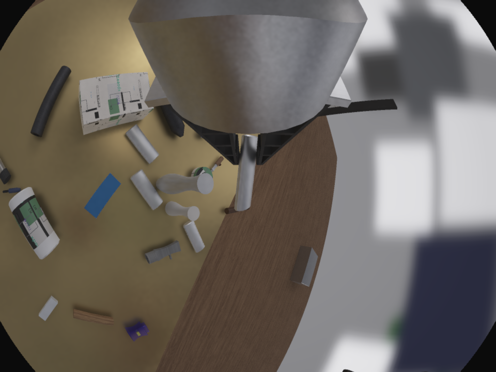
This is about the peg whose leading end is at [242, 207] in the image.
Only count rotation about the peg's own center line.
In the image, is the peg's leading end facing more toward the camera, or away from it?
Away

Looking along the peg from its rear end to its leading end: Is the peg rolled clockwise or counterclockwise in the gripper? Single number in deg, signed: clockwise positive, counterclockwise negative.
23

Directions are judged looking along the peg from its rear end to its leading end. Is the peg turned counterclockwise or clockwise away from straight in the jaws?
Clockwise

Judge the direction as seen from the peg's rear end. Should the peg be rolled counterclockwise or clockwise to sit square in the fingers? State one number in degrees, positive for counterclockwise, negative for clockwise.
23

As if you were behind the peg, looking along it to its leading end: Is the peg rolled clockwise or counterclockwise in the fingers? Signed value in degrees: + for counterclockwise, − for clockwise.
-23
